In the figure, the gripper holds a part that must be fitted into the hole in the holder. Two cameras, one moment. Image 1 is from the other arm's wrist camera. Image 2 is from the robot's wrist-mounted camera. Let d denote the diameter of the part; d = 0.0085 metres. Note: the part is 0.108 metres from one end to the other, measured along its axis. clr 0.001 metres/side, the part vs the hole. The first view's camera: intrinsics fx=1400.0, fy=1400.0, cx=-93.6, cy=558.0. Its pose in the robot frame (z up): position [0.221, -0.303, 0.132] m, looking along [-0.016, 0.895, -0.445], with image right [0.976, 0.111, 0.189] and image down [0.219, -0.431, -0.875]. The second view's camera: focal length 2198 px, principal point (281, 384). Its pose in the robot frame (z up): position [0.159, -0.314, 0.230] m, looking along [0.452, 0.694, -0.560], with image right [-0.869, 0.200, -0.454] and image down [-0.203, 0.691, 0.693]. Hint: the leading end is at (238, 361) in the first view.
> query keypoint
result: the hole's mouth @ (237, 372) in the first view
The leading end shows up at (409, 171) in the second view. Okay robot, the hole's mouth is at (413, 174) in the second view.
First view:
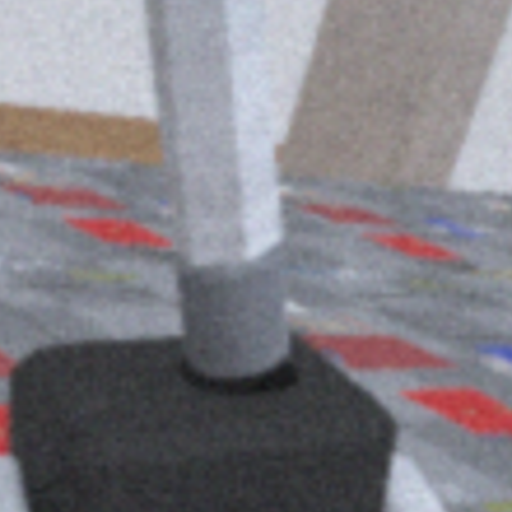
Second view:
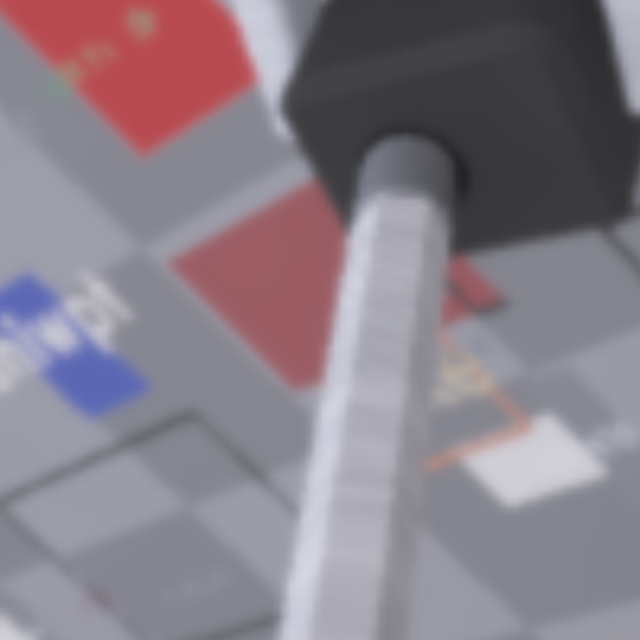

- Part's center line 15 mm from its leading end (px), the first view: (221, 193)
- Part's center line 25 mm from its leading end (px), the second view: (387, 326)
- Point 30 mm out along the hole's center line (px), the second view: (325, 396)
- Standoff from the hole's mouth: 1.5 mm
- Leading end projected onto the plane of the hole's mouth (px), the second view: (413, 161)
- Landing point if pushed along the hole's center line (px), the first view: (236, 378)
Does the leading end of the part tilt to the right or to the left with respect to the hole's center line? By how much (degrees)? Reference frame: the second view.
7° left
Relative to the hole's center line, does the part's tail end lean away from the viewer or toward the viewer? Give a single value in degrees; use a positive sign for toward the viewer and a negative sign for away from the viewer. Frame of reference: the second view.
11
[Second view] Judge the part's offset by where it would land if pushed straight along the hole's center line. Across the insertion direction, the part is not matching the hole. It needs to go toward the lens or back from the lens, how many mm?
Back from the lens, 1.4 mm.
